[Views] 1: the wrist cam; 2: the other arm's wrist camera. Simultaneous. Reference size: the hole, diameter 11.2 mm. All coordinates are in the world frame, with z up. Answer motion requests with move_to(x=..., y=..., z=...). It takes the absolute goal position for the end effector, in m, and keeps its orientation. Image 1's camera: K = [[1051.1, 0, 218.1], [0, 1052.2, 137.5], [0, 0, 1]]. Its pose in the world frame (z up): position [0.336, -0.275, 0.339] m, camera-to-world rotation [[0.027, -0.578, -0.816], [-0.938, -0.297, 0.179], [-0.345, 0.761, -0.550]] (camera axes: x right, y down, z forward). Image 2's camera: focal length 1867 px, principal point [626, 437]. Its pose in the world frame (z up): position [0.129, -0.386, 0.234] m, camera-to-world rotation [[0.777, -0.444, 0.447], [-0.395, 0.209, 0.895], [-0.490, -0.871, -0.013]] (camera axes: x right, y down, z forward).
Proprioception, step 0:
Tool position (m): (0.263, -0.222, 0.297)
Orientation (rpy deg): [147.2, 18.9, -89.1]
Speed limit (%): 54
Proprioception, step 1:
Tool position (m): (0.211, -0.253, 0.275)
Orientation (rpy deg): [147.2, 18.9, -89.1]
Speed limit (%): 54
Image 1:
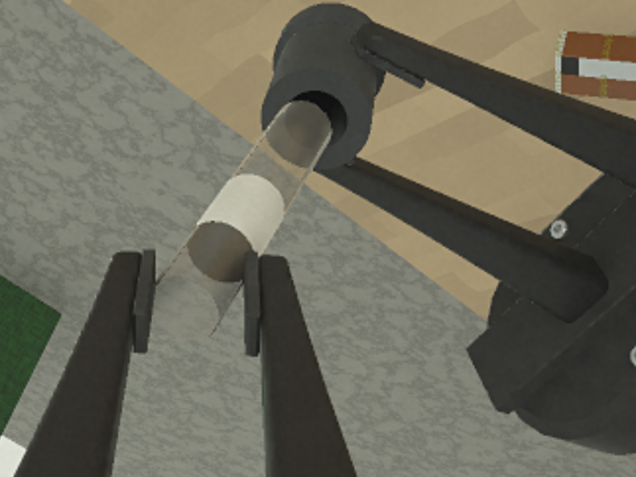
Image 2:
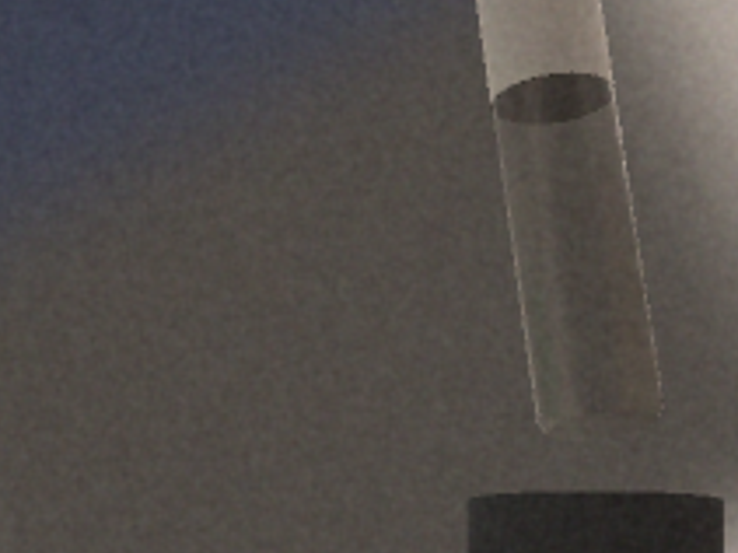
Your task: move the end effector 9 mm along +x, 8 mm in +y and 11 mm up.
move_to(x=0.220, y=-0.245, z=0.286)

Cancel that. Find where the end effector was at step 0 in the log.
(0.263, -0.222, 0.297)

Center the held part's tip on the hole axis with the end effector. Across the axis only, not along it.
move_to(x=0.210, y=-0.255, z=0.275)
